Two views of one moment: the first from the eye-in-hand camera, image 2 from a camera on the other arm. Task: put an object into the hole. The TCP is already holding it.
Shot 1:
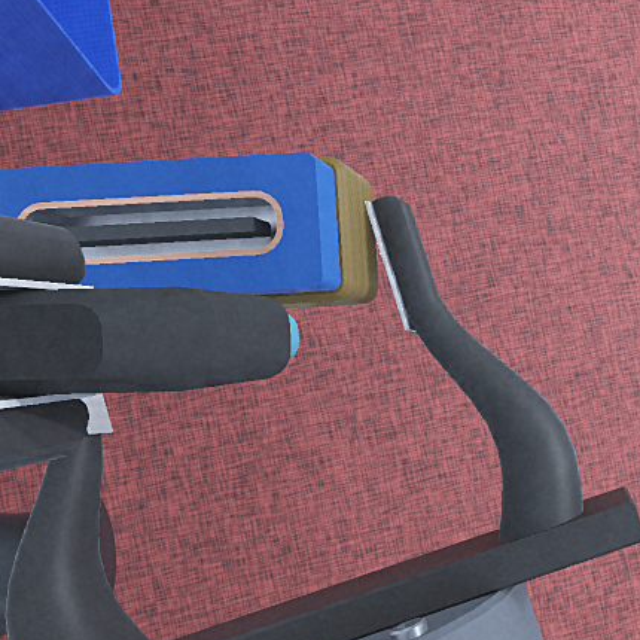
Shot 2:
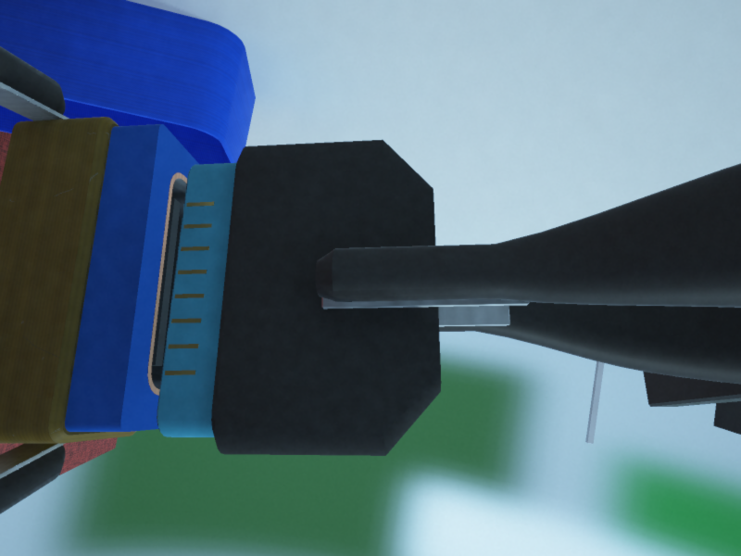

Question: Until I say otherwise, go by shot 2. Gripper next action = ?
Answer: Twist the object 2° counterclockwise, as seen from its rear end. Shift the object 1.8 mm up in the image and 16.4 mm away from the camera. Then guide it straight in.

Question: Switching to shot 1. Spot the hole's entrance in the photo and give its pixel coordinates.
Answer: [149, 228]

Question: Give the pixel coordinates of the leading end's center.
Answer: [160, 340]

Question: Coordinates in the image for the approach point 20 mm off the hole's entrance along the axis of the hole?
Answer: [46, 204]

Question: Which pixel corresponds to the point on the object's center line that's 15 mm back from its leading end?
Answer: [79, 341]

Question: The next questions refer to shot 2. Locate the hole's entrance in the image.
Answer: [173, 279]

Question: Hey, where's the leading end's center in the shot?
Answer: [185, 291]

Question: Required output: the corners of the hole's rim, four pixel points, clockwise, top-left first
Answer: [174, 172], [193, 190], [172, 389], [148, 388]

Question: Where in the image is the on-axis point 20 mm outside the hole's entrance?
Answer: [295, 276]

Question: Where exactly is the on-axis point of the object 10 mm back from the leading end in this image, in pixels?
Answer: [264, 290]

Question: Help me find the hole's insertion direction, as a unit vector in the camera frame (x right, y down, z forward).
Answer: [-1.00, 0.02, 0.09]

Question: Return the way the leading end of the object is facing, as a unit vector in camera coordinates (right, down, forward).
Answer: [-1.00, 0.02, 0.09]

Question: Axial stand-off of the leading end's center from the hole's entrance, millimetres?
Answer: 10.1 mm

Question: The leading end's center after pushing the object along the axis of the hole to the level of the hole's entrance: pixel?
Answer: [108, 293]

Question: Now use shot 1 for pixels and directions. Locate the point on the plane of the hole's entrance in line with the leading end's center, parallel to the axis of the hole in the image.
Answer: [201, 339]

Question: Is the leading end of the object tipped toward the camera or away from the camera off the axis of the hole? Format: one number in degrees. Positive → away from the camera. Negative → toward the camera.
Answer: 0

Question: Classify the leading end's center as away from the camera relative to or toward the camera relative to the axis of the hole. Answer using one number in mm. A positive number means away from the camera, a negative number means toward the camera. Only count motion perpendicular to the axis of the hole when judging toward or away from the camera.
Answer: -8.6

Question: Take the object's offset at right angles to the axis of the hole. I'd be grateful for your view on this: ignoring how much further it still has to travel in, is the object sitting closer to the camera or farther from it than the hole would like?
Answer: closer
